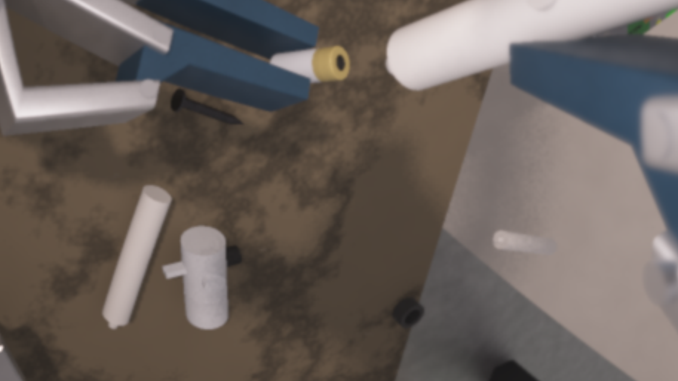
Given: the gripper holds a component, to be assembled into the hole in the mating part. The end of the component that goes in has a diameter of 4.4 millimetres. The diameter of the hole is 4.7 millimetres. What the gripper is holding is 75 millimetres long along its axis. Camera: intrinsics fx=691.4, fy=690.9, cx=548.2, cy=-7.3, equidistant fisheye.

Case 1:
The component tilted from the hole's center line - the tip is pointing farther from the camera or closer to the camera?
Farther

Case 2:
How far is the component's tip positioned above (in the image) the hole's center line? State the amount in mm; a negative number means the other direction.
-2.1

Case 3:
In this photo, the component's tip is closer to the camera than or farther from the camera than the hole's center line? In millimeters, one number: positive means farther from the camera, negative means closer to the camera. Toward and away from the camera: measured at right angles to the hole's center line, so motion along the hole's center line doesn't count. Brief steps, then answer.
Tip at (394, 65), hole at (340, 62)
Gap along the axis ≈ 47.2 mm
Pushed straight in, it lands at (228, 83)
Its miss has a component of 113.0 px closer to the camera
Scale that way ≈ 2.29 px/mm
Offset = 113.0 / 2.29 = 49.3 mm
Answer: -49.3

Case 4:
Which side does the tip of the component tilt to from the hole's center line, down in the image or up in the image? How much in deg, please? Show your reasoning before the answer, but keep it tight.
Tip at (394, 65)
30 mm back along its center line: (499, 27)
If it were straight, that would be at (532, 48)
The difference has a component of 24.8 px up in the image
At about 5.52 px/mm, that's 24.8 / 5.52 = 4.5 mm
Its tail end leans asin(4.5 / 30) = 9° that way, so its tip points down in the image
Answer: Down, 9°
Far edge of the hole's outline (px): (344, 62)
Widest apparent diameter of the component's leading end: 22 px
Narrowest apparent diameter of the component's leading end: 16 px
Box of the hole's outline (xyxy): [336, 54, 345, 70]
